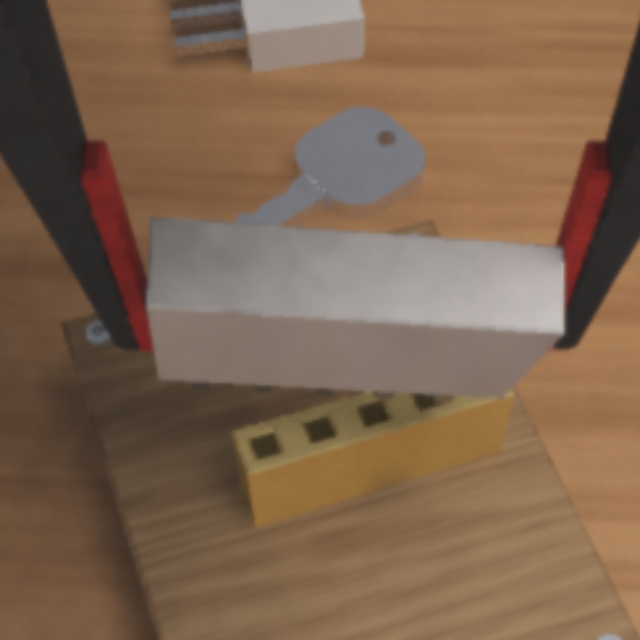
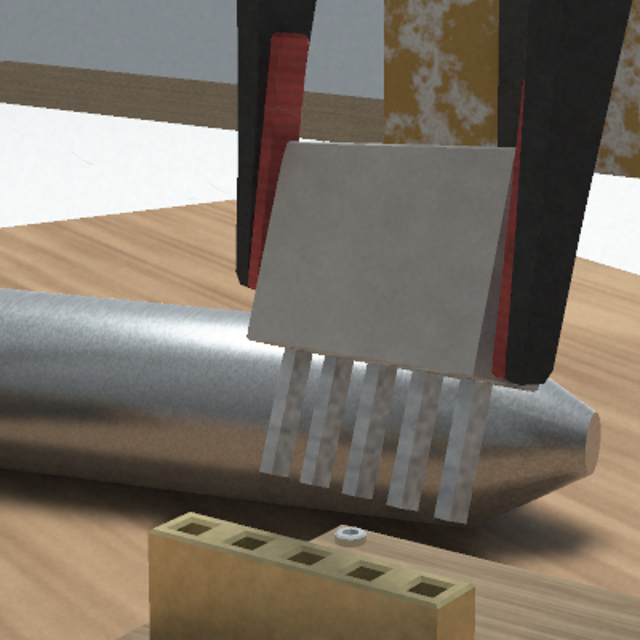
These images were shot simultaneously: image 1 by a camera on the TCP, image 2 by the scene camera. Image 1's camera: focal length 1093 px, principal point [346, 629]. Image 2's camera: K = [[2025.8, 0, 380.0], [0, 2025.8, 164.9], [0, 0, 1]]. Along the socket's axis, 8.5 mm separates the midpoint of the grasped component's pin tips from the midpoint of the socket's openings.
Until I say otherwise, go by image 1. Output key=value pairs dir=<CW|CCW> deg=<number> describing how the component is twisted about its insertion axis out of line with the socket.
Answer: dir=CW deg=19.5

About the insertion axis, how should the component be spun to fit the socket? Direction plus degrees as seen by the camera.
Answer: CCW 19.5°

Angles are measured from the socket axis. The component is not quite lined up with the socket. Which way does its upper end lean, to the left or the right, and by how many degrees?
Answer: To the right, 7.0°

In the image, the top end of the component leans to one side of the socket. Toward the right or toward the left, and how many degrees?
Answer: Toward the right, 7.0°

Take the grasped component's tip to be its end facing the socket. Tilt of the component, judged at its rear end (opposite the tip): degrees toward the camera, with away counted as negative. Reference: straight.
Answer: 19.1°
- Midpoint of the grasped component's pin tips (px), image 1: [322, 387]
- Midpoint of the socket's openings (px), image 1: [373, 411]
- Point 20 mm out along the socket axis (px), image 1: [377, 318]
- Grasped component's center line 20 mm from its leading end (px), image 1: [340, 337]
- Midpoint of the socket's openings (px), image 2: [305, 555]
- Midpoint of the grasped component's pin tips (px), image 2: [356, 496]
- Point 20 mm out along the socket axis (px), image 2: [304, 381]
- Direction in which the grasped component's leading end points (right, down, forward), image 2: [-0.19, 0.97, -0.11]
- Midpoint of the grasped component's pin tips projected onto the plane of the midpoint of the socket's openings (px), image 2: [356, 570]
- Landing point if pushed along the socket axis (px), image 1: [323, 423]

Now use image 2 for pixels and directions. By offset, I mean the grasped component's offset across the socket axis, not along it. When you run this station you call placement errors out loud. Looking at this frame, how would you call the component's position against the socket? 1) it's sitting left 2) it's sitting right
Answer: 2

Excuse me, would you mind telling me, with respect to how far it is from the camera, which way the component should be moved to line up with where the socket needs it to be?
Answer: Farther from the camera

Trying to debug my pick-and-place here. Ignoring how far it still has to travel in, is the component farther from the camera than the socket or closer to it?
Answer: Closer
